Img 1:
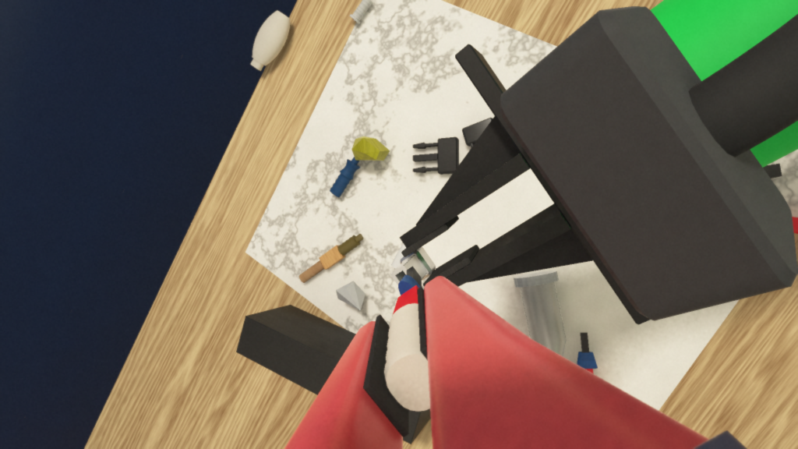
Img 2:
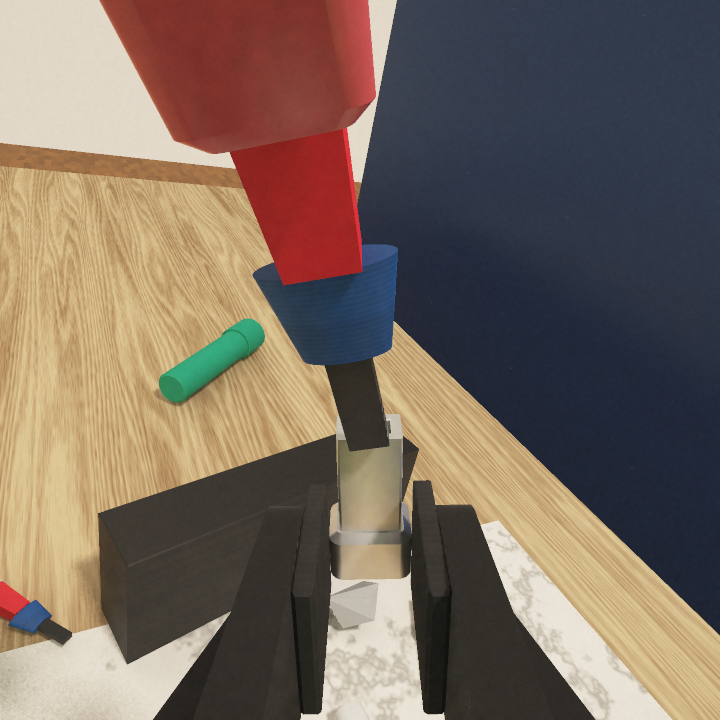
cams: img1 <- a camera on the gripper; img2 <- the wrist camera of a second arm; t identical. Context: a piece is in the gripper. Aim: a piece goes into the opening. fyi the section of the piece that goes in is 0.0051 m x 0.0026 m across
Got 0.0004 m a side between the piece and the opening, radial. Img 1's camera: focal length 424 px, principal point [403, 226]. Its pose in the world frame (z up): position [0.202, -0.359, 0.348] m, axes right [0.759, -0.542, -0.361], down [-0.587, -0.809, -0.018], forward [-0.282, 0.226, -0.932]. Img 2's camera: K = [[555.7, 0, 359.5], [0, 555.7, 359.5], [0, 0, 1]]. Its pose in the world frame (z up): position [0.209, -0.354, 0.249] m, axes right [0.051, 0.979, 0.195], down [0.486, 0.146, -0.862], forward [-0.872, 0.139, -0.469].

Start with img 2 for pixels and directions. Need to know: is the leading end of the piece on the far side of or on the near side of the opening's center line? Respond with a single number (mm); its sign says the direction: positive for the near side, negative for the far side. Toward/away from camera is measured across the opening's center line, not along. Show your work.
Img 2: leading end at [369, 441], opening at [368, 426]
Img 1: leading end at [413, 273], opening at [403, 279]
Let g be the gap along the axis, d the offset away from img 2's camera, and s the offset to the right in img 2
s ≈ 0.0 mm
In img 2 it looks -1.9 mm out along the axis: 0.85 g + 0.53 d = -1.9
In img 1 it looks -4.0 mm out along the axis: 0.42 g + 0.88 d - 0.21 s = -4.0
Solving: g = 0.9 mm, d = -5.0 mm
=> 5.0
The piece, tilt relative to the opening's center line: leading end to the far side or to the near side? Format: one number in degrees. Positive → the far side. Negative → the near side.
13
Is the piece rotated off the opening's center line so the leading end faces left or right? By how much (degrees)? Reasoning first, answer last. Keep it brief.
Leading end at [369, 441]
30 mm back along its center line: [313, 220]
If it were straight, that would be at [366, 194]
The difference has a component of 50.9 px left
At about 10.25 px/mm, that's 50.9 / 10.25 = 5.0 mm
Its rear end leans asin(5.0 / 30) = 10° that way, so its leading end points right
=> Right, 10°
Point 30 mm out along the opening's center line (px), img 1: [373, 311]
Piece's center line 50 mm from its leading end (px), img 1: [415, 340]
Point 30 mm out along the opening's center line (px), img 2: [366, 195]
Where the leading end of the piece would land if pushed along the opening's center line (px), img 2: [369, 447]
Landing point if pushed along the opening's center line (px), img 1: [414, 272]
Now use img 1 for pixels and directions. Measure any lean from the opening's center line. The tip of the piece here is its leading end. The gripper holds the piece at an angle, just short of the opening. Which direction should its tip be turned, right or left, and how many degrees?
Right, 16 degrees
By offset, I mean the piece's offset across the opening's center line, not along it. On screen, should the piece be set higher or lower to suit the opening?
lower
